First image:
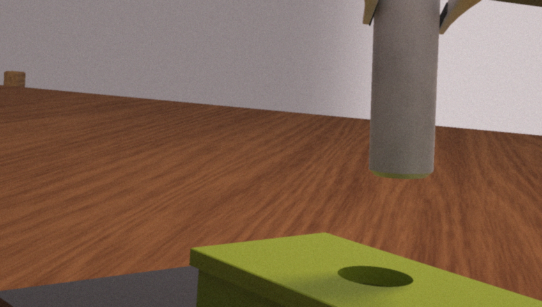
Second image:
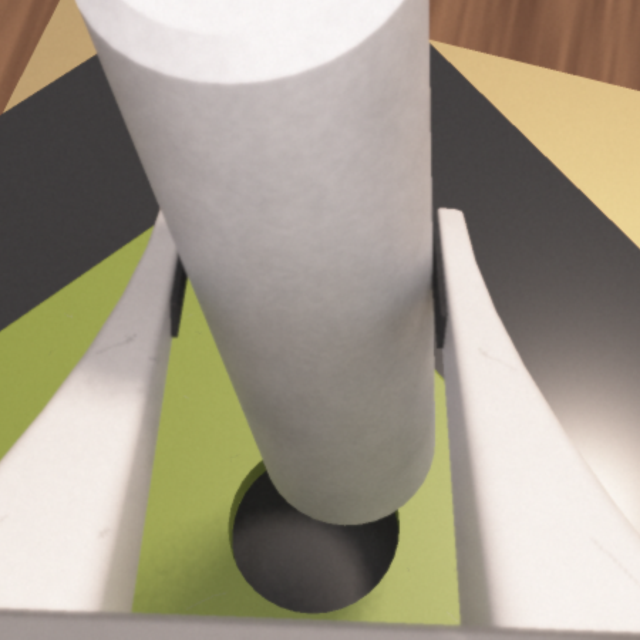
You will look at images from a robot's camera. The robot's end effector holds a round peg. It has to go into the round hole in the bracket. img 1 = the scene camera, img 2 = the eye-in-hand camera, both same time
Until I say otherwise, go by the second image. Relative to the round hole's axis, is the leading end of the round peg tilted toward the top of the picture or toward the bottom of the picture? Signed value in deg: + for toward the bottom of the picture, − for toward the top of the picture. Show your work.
Leading end at (349, 443)
50 mm back along its center line: (316, 280)
If it were straight, that would be at (344, 290)
The difference has a component of 10.2 px toward the top of the picture
At about 9.43 px/mm, that's 10.2 / 9.43 = 1.1 mm
Its top leans asin(1.1 / 50) = 1° that way, so its leading end points toward the bottom of the picture
Answer: 1
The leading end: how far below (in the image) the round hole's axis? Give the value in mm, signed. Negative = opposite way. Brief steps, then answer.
Leading end at (349, 443), round hole at (313, 525)
Gap along the axis ≈ 36.4 mm
Pushed straight in, it lands at (351, 512)
Its miss has a component of 12.7 px toward the top of the picture
Scale that way ≈ 6.36 px/mm
Offset = 12.7 / 6.36 = 2.0 mm
Answer: -2.0
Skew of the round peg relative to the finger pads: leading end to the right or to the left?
right
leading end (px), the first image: (400, 175)
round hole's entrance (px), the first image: (375, 276)
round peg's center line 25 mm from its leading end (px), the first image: (403, 104)
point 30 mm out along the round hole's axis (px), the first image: (383, 193)
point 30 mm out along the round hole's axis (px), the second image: (306, 472)
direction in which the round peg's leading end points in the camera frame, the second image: [0.08, 0.48, 0.88]
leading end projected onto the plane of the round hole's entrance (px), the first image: (390, 275)
